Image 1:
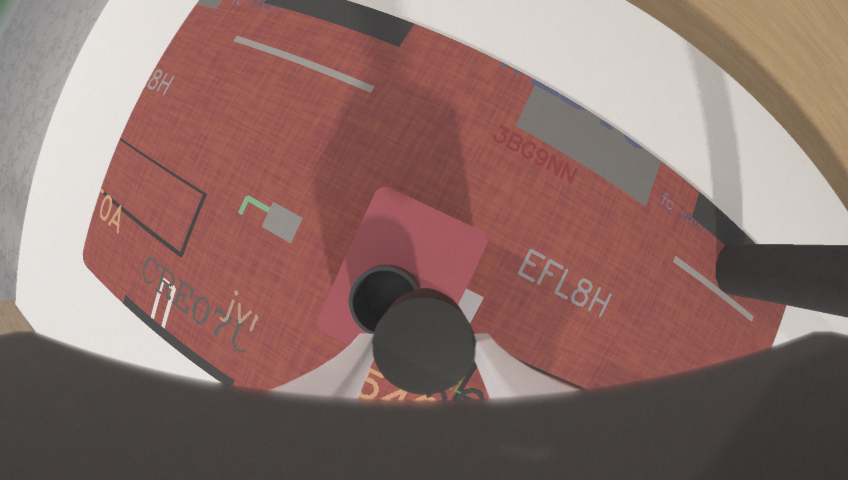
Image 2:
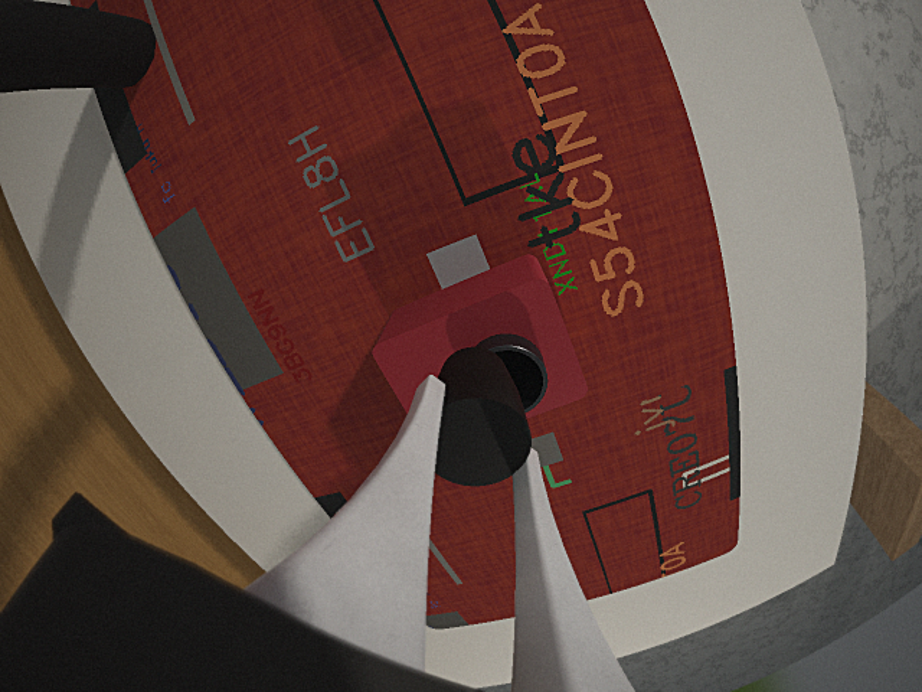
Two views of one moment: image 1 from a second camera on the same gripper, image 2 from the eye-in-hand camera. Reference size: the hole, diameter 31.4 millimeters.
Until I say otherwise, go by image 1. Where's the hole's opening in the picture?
[384, 303]
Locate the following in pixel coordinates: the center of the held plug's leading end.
[425, 316]
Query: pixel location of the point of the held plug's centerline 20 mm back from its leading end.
[424, 329]
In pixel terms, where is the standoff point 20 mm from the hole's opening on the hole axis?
[379, 311]
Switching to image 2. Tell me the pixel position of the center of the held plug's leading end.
[473, 377]
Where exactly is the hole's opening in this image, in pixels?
[506, 383]
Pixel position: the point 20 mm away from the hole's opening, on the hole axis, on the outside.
[508, 410]
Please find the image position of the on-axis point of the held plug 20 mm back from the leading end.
[474, 406]
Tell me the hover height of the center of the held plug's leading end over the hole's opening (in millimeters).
20
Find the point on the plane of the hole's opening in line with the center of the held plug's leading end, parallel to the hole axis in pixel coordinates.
[474, 353]
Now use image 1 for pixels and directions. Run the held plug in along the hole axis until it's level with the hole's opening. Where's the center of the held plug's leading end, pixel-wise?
[425, 307]
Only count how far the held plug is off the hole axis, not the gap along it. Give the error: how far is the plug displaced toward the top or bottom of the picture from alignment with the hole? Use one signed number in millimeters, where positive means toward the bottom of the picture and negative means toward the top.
+2 mm
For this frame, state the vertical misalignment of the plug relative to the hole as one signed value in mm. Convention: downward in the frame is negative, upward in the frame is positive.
-2 mm
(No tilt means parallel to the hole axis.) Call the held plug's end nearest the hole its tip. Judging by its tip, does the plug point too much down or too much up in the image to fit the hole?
up
